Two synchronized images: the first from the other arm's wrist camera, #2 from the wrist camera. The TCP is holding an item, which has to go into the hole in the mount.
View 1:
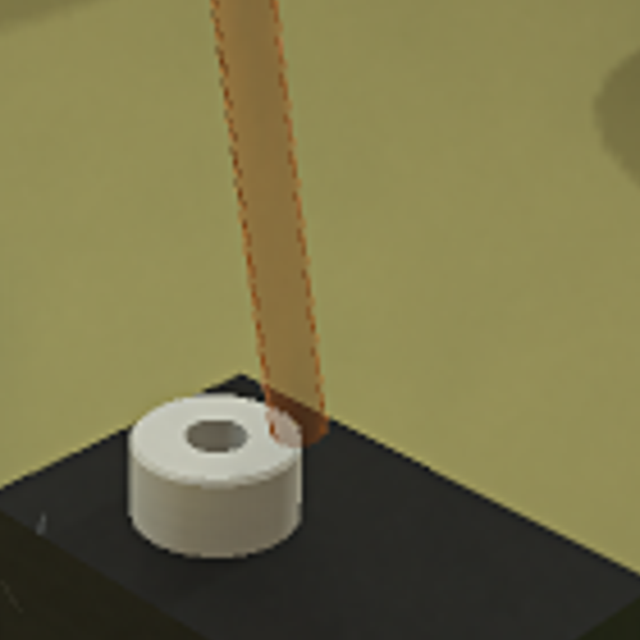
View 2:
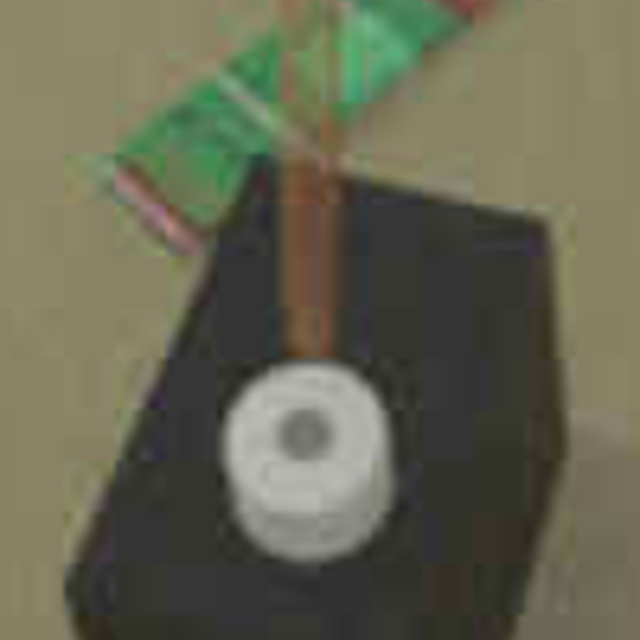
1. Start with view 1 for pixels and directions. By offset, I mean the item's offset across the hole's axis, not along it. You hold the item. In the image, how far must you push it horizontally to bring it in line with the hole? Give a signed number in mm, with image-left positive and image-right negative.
+6.2 mm
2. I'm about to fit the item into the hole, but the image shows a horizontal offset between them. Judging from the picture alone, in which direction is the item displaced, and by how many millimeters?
Right, 6.2 mm.
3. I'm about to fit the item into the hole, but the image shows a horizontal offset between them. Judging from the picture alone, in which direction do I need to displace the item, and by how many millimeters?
Left, 6.2 mm.
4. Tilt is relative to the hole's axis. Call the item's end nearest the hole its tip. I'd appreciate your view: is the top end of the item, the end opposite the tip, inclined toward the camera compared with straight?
Yes
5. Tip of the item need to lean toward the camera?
Yes
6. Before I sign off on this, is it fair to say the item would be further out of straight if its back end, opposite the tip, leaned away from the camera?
No
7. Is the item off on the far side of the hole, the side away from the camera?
No
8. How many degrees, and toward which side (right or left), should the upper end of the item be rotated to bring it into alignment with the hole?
7.9° to the right
